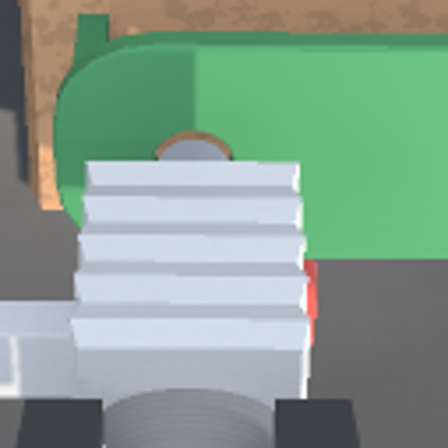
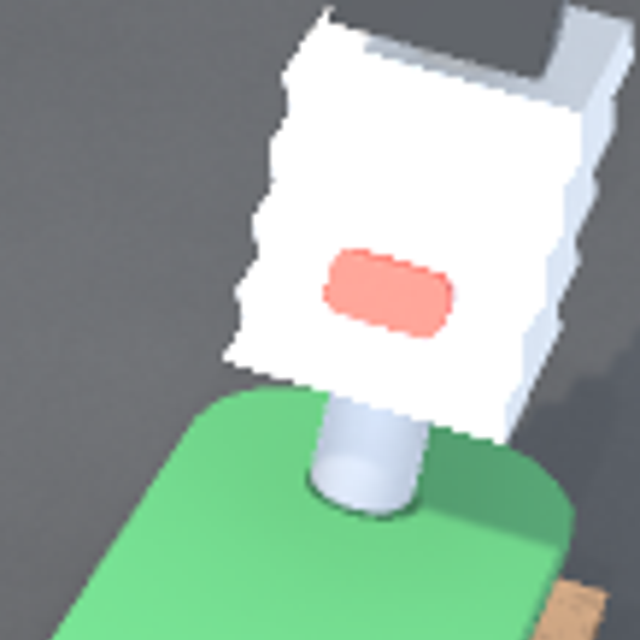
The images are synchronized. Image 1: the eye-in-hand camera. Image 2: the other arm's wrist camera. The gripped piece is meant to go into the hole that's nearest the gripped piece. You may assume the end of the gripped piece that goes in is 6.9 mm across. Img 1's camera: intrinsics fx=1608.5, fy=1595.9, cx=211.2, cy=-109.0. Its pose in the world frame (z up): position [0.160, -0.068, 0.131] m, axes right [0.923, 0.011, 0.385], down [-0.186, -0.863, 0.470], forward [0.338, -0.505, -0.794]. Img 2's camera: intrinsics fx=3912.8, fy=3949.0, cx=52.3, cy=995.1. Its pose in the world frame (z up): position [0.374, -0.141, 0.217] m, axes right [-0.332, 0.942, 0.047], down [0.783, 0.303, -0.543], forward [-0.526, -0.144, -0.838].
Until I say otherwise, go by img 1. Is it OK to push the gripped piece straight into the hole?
Yes. It's lined up and straight, so push it straight in.
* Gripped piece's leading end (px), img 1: (193, 165)
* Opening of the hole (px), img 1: (193, 162)
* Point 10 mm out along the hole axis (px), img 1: (192, 234)
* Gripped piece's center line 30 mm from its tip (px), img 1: (189, 409)
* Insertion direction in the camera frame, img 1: [0.00, -0.51, 0.86]
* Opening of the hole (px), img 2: (363, 489)
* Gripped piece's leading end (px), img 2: (361, 486)
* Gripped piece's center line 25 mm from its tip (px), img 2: (447, 130)
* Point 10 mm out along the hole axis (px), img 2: (397, 352)
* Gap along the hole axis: 0.2 mm
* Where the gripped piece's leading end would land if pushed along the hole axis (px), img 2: (360, 488)
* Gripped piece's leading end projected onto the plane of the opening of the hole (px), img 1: (193, 164)
